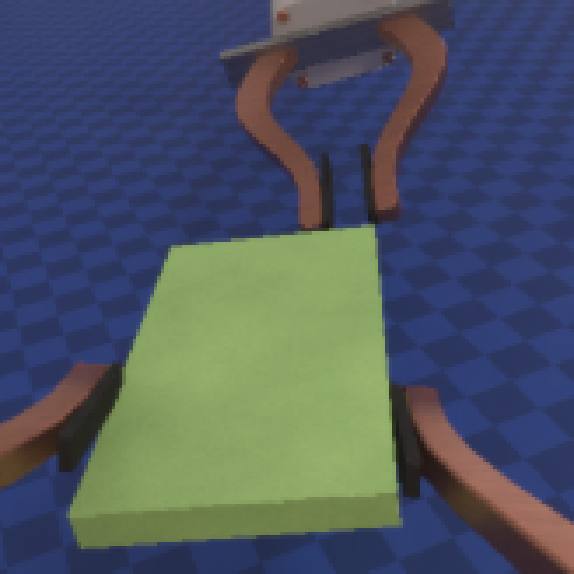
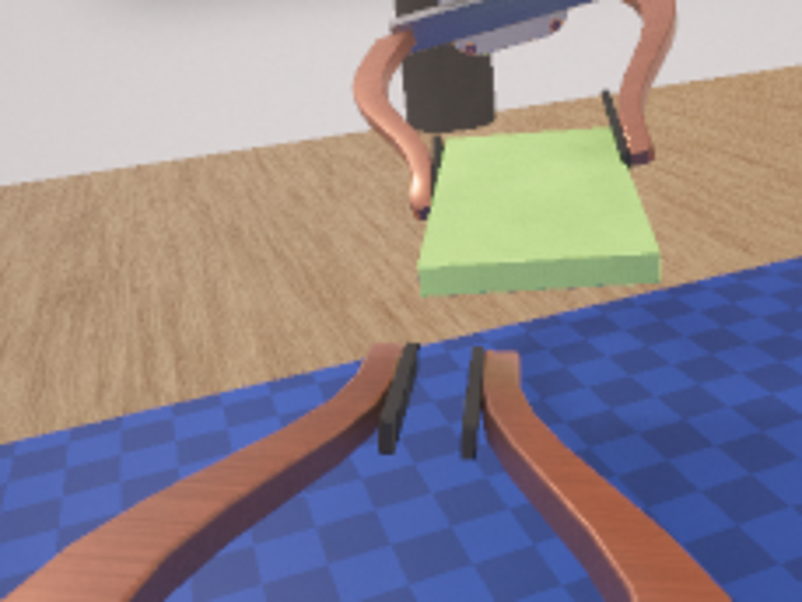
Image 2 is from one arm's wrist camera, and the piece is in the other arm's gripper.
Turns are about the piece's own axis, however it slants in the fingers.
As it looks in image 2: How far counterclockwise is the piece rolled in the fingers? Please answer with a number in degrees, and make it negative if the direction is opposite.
-11
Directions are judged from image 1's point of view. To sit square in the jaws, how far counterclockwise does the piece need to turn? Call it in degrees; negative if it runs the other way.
-11
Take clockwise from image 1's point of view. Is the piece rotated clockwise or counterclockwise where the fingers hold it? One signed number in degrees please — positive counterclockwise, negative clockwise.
+11
